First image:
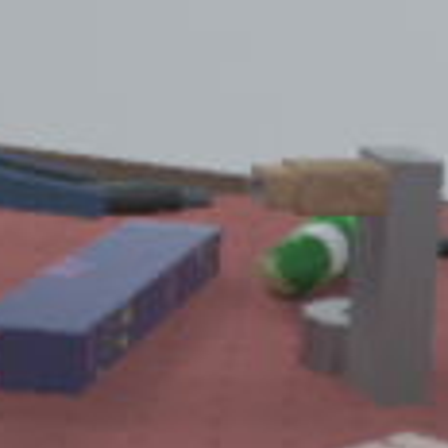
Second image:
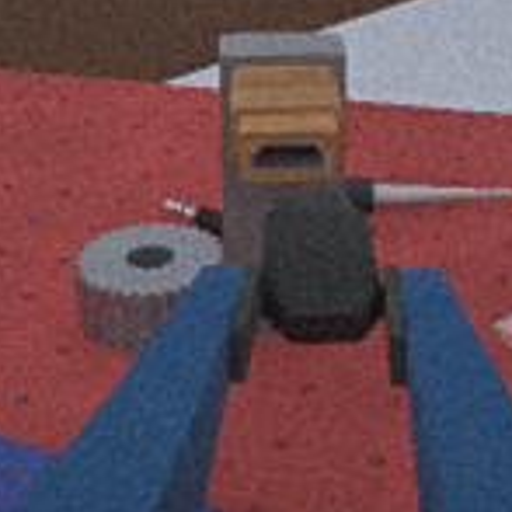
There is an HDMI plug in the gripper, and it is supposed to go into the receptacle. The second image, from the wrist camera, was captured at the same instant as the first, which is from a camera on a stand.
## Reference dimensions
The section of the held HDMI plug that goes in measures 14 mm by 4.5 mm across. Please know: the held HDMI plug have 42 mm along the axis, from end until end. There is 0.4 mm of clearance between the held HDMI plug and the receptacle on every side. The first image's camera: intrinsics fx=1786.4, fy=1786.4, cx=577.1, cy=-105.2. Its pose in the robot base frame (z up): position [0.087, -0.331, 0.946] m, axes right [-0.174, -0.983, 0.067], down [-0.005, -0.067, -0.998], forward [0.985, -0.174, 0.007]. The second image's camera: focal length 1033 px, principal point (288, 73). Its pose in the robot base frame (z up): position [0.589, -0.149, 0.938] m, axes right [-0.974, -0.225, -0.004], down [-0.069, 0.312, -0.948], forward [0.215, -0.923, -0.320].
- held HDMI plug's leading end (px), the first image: (206, 197)
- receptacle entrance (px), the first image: (258, 186)
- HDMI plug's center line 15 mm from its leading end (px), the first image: (155, 198)
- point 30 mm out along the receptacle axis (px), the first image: (158, 187)
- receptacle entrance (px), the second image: (289, 156)
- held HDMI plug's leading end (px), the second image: (313, 202)
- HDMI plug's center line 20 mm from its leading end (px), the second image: (318, 255)
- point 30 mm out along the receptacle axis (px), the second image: (296, 224)
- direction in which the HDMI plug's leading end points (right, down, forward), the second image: [-0.02, -0.33, 0.94]
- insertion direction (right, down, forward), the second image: [-0.04, -0.32, 0.95]
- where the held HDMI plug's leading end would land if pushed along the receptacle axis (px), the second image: (308, 166)
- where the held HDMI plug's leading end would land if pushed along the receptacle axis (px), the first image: (261, 196)

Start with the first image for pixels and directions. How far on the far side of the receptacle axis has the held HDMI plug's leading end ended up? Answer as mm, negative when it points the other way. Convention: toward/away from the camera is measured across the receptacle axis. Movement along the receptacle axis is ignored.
-3.3

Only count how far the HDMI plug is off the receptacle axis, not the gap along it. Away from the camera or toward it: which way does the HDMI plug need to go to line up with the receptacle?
away

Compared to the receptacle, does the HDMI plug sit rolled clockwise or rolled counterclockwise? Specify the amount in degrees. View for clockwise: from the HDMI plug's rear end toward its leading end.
0 degrees

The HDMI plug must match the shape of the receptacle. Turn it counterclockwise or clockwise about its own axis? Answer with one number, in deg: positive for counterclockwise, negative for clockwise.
0

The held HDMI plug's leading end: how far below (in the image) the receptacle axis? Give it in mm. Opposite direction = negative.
3.0
